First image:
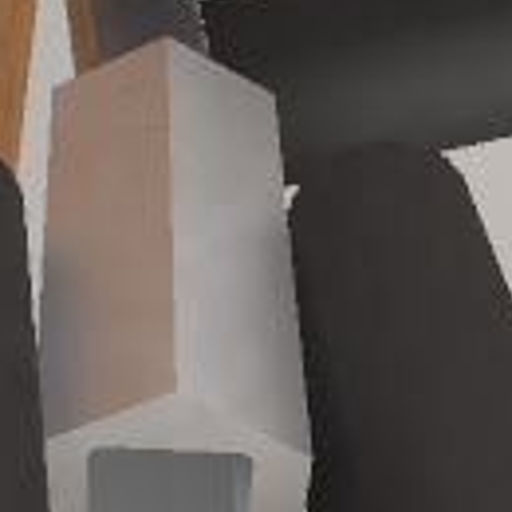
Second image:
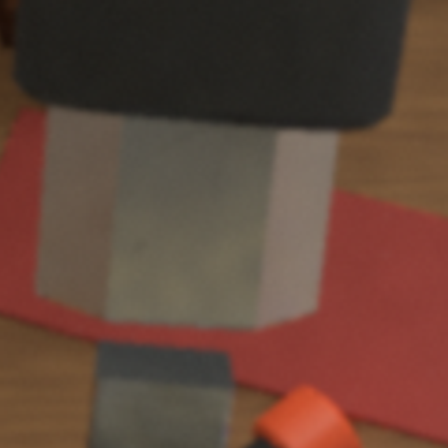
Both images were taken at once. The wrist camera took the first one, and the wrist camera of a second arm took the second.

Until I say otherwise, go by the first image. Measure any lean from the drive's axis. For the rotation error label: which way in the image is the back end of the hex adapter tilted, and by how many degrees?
Left, 5°
